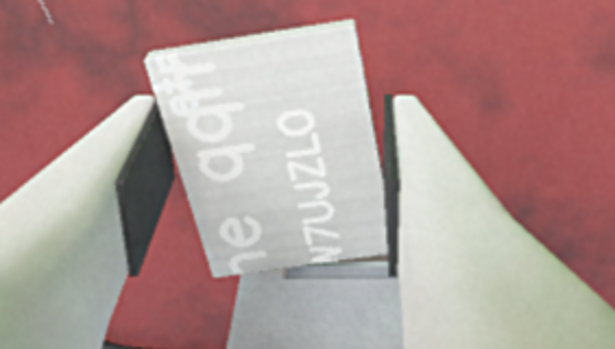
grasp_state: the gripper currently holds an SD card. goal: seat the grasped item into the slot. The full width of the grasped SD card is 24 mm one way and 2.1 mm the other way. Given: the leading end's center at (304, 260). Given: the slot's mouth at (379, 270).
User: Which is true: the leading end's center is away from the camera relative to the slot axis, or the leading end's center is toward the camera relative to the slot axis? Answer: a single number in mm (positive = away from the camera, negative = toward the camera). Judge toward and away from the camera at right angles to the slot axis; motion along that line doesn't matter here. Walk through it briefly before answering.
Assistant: Leading end at (304, 260), slot at (379, 270)
Gap along the axis ≈ 2.2 mm
Pushed straight in, it lands at (305, 273)
Its miss has a component of 2.7 px toward the camera
Scale that way ≈ 4.96 px/mm
Offset = 2.7 / 4.96 = 0.5 mm
Answer: -0.5
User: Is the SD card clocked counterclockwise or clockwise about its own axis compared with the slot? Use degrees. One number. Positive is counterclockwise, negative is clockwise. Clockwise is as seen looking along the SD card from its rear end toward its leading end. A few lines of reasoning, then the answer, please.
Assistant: Across its leading end, its midline runs from (215, 273) to (395, 248)
Matched to the slot, that would run from (215, 273) to (395, 248)
So it's rolled about 0°
Answer: 0
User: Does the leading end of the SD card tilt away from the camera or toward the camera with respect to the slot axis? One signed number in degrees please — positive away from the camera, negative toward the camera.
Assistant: 1
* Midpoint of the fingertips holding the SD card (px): (277, 136)
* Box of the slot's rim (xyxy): [285, 263, 473, 276]
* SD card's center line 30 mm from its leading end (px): (253, 54)
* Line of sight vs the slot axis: 51°
